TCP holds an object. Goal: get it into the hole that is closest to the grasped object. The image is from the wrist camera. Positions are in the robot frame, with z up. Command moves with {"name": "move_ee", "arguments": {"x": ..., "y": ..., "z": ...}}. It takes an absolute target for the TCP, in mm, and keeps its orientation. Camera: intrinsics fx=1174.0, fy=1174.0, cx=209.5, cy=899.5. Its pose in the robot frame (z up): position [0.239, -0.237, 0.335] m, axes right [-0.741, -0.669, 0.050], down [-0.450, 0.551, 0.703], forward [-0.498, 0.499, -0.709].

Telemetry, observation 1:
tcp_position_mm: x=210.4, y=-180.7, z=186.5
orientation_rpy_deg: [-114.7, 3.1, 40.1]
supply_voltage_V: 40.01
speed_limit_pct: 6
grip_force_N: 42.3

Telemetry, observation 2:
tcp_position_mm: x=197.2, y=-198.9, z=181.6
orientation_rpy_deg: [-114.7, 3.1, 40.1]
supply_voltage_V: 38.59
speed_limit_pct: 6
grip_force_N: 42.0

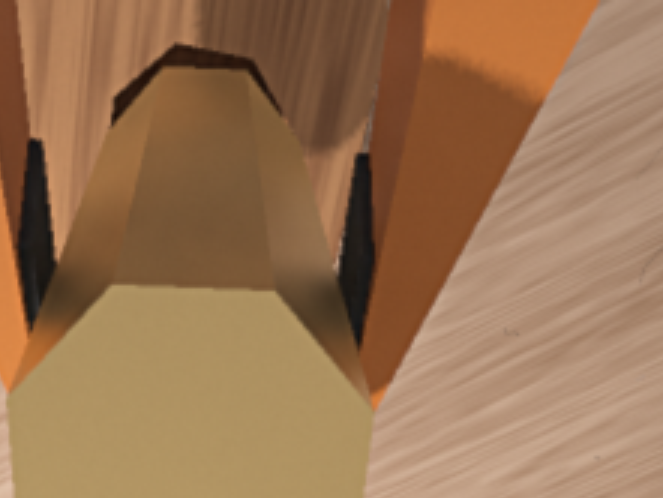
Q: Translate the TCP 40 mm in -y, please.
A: {"name": "move_ee", "arguments": {"x": 197.2, "y": -238.9, "z": 181.6}}
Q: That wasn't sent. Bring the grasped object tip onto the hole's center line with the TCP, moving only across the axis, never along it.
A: {"name": "move_ee", "arguments": {"x": 197.1, "y": -199.0, "z": 181.6}}
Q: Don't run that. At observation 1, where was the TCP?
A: x=210.4, y=-180.7, z=186.5
